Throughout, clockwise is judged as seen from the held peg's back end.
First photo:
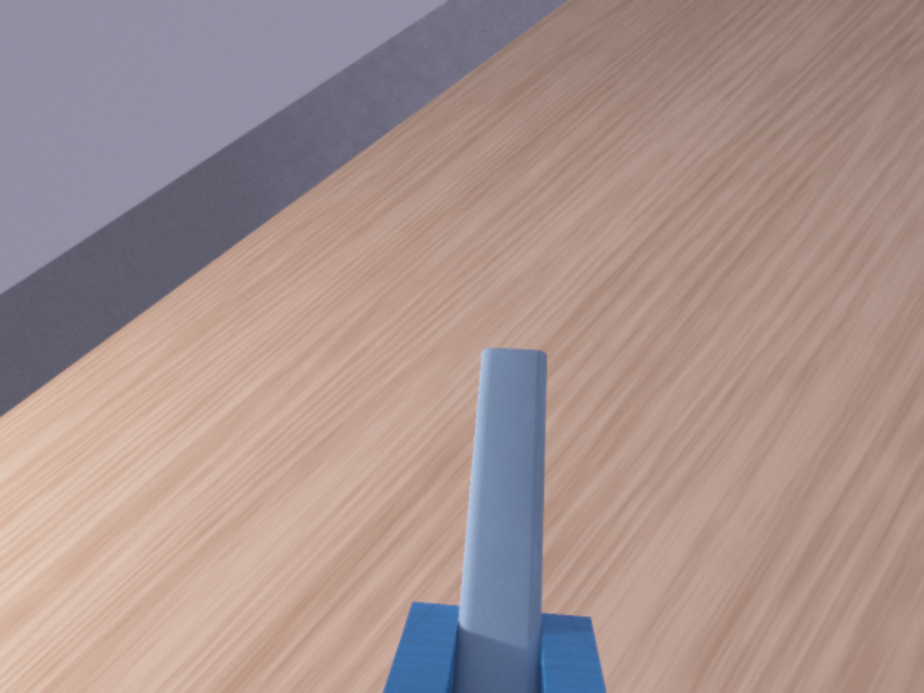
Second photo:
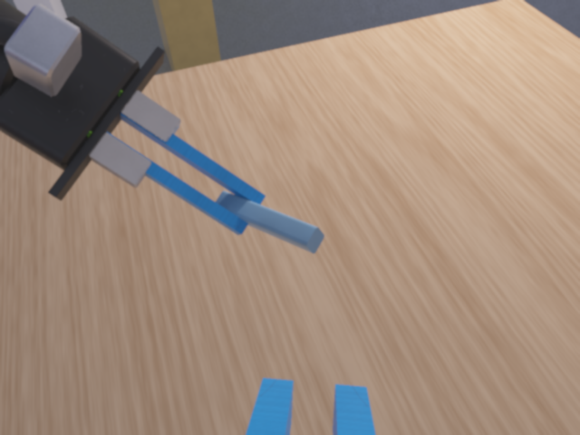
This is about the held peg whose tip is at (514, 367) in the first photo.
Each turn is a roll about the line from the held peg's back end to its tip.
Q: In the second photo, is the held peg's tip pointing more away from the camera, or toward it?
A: toward
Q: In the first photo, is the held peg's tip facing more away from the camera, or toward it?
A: away
